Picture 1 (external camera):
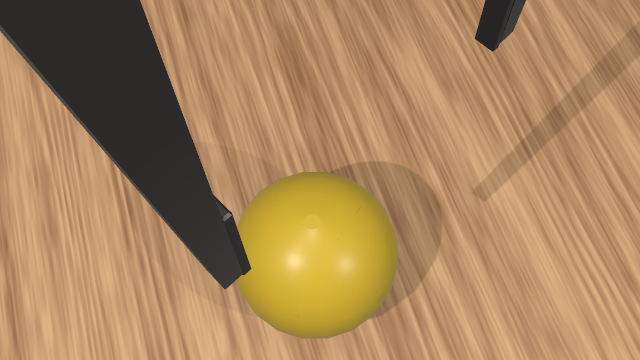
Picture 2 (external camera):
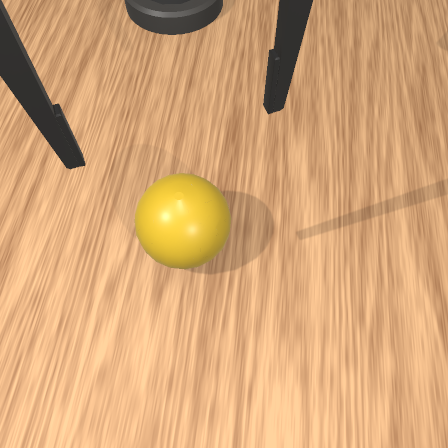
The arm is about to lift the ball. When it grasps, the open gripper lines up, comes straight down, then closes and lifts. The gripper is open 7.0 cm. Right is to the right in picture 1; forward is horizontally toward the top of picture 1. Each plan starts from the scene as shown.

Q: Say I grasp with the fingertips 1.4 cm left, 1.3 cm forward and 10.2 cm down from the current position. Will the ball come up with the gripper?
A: Yes

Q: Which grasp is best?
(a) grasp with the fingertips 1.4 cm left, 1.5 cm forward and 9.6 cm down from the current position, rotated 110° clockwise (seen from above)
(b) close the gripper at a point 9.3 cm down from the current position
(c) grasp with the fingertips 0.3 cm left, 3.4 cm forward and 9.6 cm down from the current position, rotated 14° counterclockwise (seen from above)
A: (a)

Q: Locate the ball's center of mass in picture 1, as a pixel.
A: [314, 253]

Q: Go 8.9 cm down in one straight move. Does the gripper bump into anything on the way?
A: No

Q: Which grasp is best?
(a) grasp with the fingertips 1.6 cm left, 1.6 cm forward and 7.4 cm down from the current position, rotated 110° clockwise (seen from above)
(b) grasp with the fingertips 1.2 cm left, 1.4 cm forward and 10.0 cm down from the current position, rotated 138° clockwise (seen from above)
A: (b)
